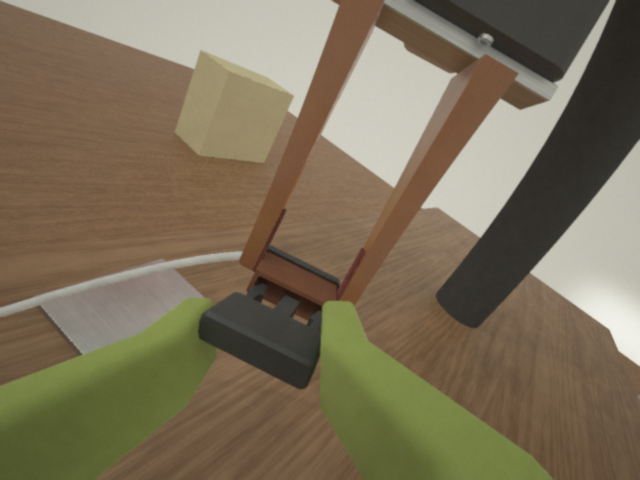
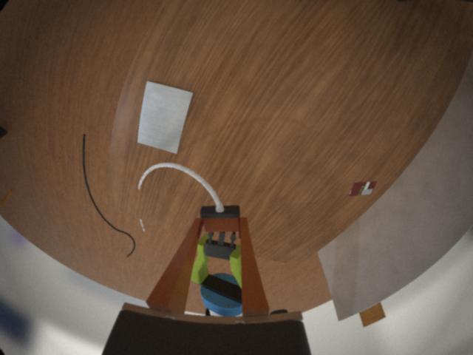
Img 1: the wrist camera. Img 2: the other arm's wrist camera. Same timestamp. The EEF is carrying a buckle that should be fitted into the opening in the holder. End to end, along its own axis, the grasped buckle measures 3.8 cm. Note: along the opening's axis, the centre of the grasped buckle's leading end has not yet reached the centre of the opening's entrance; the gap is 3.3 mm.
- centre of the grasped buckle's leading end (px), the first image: [290, 304]
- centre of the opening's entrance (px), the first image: [291, 299]
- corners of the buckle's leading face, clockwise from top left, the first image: [261, 282], [325, 313], [319, 326], [255, 296]
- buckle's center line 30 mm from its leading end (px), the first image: [263, 338]
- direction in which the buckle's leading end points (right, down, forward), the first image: [0.17, -0.13, 0.98]
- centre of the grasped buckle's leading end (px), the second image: [222, 230]
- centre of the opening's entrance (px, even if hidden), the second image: [222, 228]
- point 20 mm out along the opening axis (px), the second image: [223, 241]
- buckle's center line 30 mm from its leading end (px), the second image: [219, 251]
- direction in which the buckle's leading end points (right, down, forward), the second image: [0.16, -0.91, -0.38]
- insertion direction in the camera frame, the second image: [-0.02, -0.87, -0.49]
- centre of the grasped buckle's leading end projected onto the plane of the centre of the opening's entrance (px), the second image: [222, 228]
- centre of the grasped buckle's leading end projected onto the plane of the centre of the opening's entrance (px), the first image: [291, 300]
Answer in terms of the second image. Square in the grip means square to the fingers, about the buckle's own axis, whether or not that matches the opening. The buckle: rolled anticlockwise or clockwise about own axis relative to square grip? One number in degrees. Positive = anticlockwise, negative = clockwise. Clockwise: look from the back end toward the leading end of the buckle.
-22.4
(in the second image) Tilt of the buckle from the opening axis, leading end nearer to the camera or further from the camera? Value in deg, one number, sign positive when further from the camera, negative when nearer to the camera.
5.4
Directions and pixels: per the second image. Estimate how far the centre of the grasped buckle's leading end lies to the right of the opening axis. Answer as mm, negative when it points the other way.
0.3
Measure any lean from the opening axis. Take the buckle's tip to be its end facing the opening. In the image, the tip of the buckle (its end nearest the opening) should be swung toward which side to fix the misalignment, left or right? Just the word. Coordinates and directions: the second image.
left
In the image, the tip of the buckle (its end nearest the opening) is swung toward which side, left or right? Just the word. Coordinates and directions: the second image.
right
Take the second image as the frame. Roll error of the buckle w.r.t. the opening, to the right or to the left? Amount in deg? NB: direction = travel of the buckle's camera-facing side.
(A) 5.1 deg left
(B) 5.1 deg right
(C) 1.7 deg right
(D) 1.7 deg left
A
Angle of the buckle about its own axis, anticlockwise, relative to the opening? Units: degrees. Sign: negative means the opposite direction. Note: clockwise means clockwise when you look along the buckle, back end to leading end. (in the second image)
5.1
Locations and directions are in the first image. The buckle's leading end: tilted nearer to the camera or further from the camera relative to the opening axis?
further
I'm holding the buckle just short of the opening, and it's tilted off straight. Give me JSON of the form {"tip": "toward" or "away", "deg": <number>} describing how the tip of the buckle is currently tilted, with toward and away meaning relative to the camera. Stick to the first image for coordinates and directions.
{"tip": "away", "deg": 8.8}
